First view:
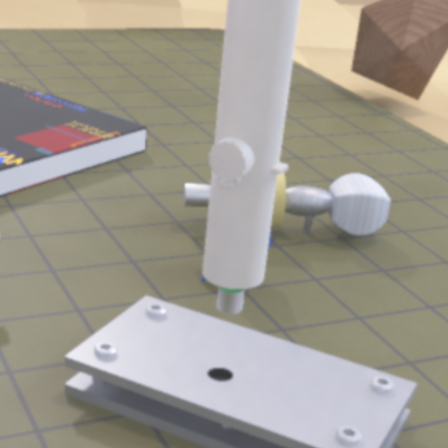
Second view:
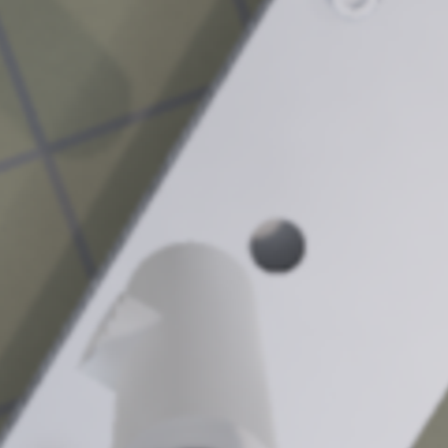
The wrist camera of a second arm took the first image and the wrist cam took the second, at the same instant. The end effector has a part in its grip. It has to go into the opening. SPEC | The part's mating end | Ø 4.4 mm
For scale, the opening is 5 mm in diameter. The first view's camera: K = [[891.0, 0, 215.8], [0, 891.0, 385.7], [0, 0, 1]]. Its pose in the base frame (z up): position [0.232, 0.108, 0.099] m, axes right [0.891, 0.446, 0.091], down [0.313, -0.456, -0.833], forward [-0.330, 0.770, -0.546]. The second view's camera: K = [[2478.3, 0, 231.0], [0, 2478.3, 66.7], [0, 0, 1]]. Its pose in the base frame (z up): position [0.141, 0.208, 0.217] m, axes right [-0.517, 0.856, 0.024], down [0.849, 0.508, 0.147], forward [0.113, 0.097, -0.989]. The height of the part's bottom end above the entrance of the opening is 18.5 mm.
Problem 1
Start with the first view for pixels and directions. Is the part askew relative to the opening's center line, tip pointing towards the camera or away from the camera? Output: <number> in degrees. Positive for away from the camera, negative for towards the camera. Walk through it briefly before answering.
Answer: Tip at (229, 308)
30 mm back along its center line: (248, 134)
If it were straight, that would be at (248, 134)
The difference has a component of 0.0 px towards the camera
At about 2.01 px/mm, that's 0.0 / 2.01 = 0.0 mm
Its back end leans asin(0.0 / 30) = 0° that way
=> 0
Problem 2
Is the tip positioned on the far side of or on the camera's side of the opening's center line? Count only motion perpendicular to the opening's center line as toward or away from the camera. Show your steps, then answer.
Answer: The first view: tip at (229, 308), opening at (220, 374)
The second view: tip at (189, 288), opening at (277, 246)
Let g be the gap along the axis, d the offset away from the first view's camera, and s the offset to the right in the first view
s ≈ 0.3 mm
In the first view it looks 11.4 mm out along the axis: 0.85 g + 0.53 d = 11.4
In the second view it looks -7.4 mm across the axis (right is positive): 0.94 d - 0.33 s = -7.4
Solving: g = 18.3 mm, d = -7.8 mm
=> Camera's side
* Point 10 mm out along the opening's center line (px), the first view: (225, 328)
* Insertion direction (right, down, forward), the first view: [-0.09, 0.83, 0.55]
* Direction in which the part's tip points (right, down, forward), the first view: [-0.09, 0.83, 0.55]
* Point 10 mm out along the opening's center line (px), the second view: (282, 273)
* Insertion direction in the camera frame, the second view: [-0.02, -0.15, 0.99]
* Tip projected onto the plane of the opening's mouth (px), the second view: (187, 237)
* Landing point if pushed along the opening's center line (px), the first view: (219, 397)
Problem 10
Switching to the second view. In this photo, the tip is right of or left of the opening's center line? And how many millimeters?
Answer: Left, 7.8 mm
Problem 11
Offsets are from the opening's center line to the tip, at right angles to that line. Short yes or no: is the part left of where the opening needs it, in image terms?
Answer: Yes
